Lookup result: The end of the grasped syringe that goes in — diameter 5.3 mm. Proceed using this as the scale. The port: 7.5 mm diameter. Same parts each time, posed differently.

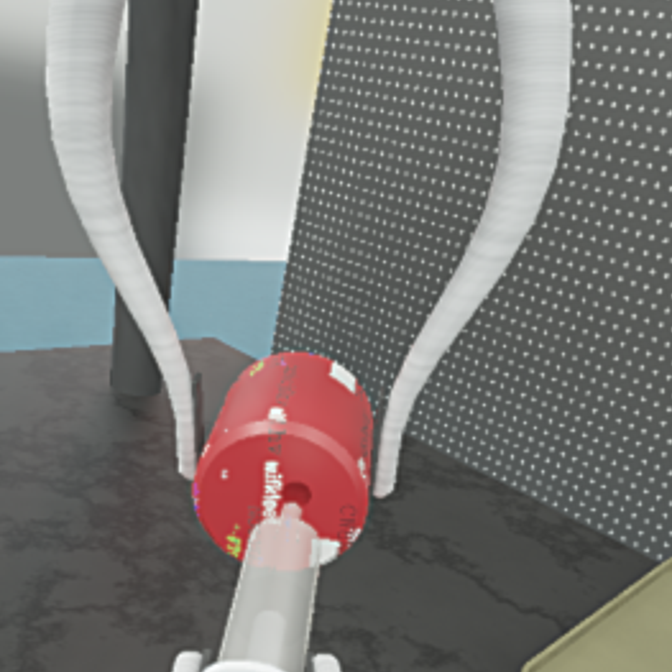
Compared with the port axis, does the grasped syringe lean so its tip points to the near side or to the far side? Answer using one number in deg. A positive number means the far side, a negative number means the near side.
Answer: -2
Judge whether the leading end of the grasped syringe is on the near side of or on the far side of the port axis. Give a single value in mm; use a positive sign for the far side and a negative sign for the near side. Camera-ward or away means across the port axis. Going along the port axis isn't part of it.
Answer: -1.4
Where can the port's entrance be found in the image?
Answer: [296, 494]

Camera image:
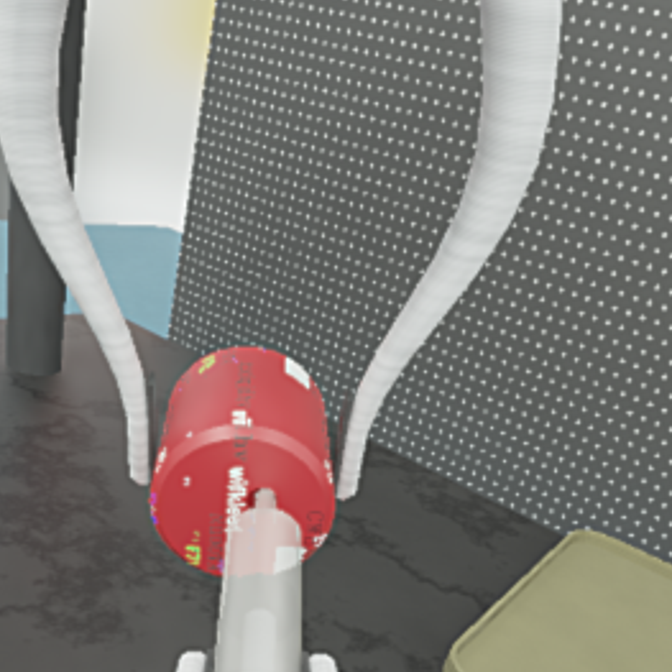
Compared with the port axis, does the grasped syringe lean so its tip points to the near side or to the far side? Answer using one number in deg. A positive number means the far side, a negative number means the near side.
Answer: -5
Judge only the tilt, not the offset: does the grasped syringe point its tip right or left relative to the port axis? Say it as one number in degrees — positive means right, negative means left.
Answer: +1
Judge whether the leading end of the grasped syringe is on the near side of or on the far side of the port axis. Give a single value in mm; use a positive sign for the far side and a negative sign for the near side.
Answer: -2.1
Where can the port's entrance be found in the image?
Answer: [261, 501]

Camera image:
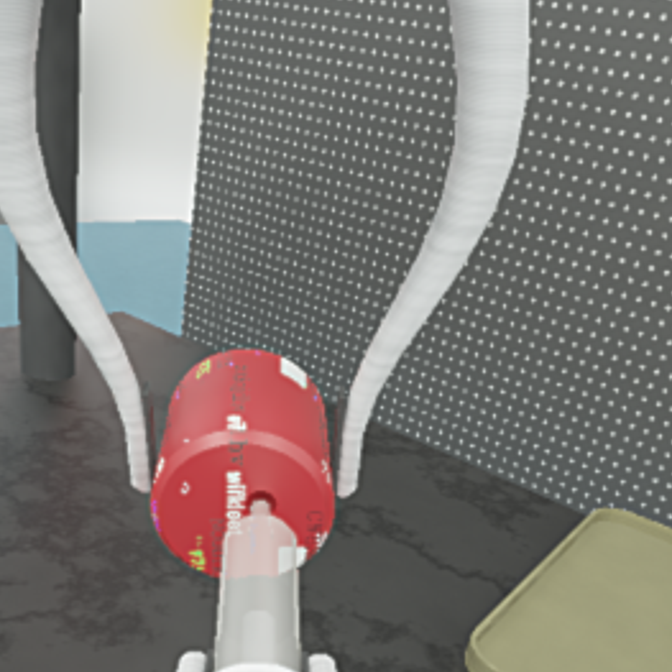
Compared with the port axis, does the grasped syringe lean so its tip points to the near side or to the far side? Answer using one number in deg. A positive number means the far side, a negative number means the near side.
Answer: 0
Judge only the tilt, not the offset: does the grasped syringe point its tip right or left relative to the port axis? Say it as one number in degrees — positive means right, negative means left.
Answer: 0
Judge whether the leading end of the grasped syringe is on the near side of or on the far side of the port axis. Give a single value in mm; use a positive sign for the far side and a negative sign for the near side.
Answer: 0.0
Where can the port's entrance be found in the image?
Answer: [260, 503]

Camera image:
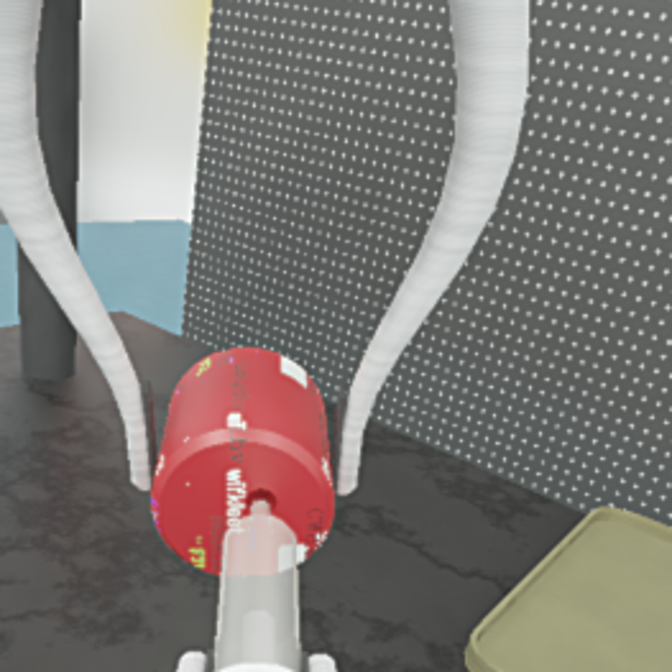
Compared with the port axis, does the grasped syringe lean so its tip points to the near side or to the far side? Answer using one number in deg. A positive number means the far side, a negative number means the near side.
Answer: 0
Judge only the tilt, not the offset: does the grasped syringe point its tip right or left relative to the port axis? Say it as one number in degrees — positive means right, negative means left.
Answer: 0
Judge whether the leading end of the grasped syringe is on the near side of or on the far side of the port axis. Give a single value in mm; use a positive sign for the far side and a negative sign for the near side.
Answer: +0.2
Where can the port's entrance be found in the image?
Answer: [261, 501]

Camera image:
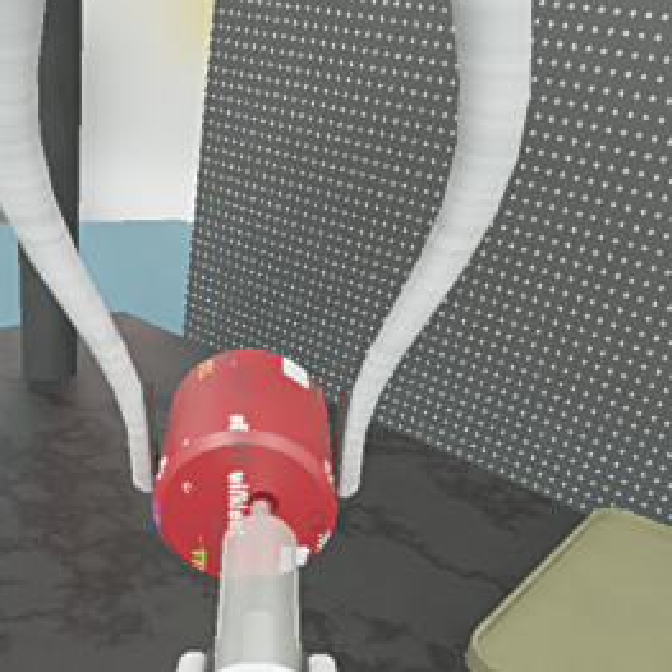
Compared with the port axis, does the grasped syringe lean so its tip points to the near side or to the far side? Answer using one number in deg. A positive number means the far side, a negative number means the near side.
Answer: 0
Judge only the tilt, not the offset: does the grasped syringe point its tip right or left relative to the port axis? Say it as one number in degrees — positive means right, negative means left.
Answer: 0
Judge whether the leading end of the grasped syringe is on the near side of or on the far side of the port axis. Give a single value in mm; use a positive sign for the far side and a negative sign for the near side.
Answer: -0.1
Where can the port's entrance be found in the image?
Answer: [262, 503]

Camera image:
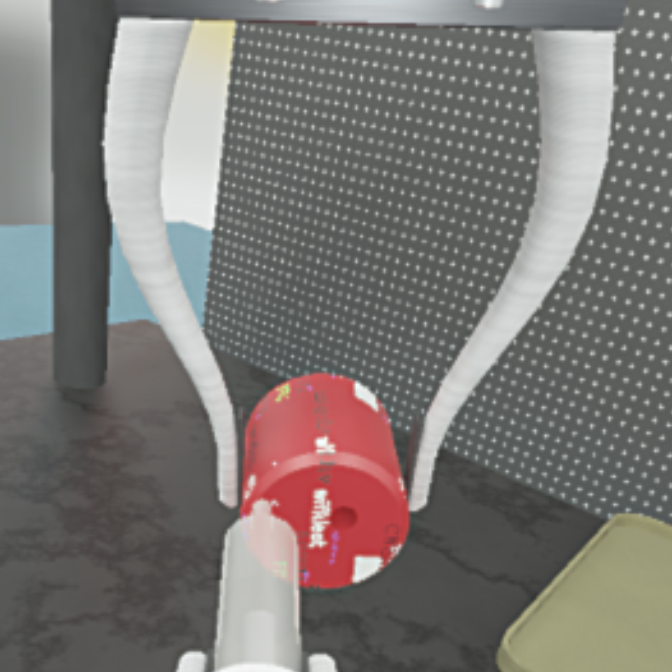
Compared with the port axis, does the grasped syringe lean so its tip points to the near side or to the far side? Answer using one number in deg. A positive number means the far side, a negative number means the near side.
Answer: 0
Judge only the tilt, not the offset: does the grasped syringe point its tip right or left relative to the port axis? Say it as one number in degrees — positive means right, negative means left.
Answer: 0
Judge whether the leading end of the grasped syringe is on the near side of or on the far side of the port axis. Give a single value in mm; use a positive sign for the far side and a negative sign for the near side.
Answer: -14.0
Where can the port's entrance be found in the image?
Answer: [343, 518]
